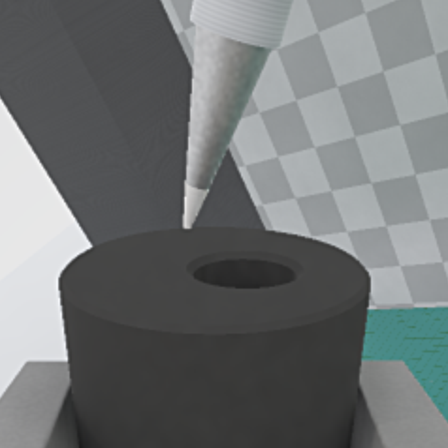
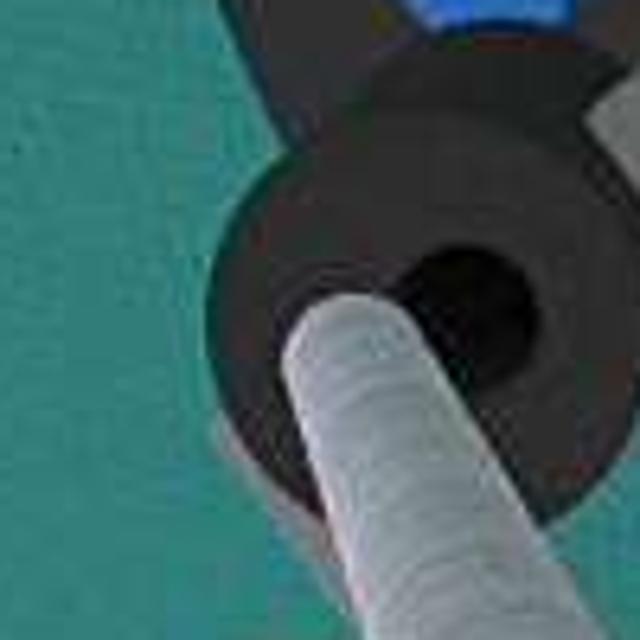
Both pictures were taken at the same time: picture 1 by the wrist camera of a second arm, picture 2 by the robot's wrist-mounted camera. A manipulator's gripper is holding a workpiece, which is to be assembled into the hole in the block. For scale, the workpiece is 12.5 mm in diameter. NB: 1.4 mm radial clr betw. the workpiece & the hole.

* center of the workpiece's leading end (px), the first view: (187, 227)
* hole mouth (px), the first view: (244, 268)
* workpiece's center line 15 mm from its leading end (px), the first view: (211, 130)
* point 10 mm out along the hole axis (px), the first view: (246, 199)
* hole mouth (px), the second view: (464, 322)
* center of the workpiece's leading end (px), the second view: (329, 305)
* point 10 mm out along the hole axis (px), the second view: (449, 349)
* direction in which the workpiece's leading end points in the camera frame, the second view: [-0.18, -0.38, 0.91]
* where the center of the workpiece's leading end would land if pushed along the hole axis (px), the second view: (335, 297)
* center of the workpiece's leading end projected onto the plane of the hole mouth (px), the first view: (187, 248)
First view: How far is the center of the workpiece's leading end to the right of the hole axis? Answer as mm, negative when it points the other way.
-8.8
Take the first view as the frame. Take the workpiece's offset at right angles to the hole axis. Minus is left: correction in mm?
8.8 mm
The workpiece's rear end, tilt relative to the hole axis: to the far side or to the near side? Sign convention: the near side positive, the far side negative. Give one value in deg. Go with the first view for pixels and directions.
7
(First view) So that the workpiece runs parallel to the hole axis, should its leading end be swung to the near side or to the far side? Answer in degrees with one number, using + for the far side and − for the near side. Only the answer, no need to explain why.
-7
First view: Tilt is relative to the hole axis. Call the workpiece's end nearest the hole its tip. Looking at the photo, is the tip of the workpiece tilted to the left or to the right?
To the left.
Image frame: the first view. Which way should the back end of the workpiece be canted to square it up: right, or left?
It should be canted left.
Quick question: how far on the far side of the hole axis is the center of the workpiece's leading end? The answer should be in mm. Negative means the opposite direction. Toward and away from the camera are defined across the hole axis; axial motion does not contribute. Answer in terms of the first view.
9.9
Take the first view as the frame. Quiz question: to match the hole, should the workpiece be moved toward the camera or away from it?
Toward it
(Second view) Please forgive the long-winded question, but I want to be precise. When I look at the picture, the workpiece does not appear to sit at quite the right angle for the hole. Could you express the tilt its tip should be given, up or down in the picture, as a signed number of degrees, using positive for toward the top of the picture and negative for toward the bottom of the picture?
+4°
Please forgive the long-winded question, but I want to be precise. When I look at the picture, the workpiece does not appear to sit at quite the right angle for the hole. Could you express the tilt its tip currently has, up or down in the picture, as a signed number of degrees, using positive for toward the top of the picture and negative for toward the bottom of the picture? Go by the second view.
-4°
